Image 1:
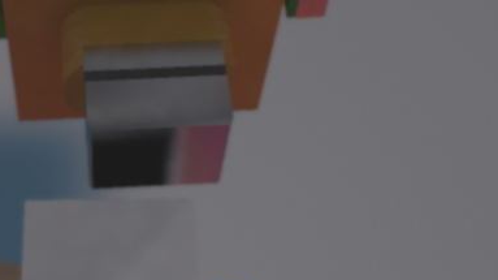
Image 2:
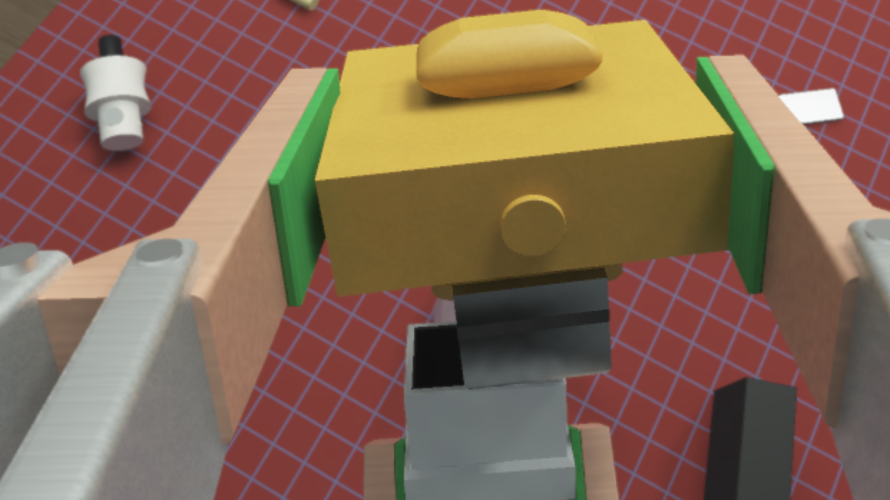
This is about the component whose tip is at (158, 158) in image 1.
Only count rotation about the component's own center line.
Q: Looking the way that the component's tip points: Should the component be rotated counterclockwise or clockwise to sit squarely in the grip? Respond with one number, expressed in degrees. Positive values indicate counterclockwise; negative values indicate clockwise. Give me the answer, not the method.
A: -5
